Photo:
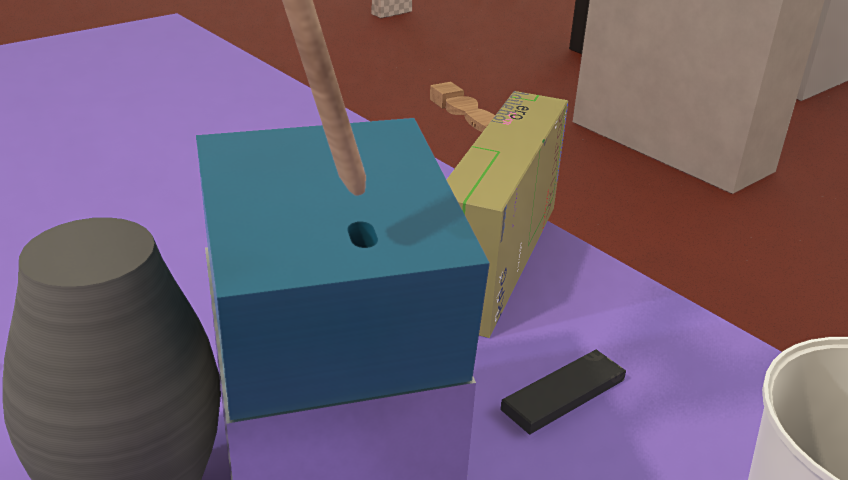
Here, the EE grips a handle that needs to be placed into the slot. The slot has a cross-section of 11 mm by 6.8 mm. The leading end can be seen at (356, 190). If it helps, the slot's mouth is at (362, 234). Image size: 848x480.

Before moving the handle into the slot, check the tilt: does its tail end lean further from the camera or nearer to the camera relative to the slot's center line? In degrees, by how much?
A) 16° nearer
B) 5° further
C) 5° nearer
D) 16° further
B
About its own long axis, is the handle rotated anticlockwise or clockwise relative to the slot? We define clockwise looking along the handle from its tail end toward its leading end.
anticlockwise
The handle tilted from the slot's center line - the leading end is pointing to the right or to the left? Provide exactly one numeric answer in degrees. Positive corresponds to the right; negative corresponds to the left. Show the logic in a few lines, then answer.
Leading end at (356, 190)
30 mm back along its center line: (320, 73)
If it were straight, that would be at (359, 75)
The difference has a component of 40.0 px to the left
At about 4.66 px/mm, that's 40.0 / 4.66 = 8.6 mm
Its tail end leans asin(8.6 / 30) = 17° that way, so its leading end points to the right
Final answer: 17
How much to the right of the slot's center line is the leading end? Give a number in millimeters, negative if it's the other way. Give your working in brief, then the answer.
Leading end at (356, 190), slot at (362, 234)
Gap along the axis ≈ 16.3 mm
Pushed straight in, it lands at (355, 244)
Its miss has a component of 6.8 px to the left
Scale that way ≈ 4.02 px/mm
Offset = 6.8 / 4.02 = 1.7 mm
Final answer: -1.7
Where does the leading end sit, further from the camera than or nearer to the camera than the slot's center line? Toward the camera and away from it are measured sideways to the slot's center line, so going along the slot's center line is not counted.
nearer
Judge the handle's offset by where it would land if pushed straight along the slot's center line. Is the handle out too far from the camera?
No
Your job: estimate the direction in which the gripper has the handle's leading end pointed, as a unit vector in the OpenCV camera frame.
[0.22, 0.82, 0.53]
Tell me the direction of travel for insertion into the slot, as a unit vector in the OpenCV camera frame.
[-0.07, 0.79, 0.61]
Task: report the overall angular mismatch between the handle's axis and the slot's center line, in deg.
17°
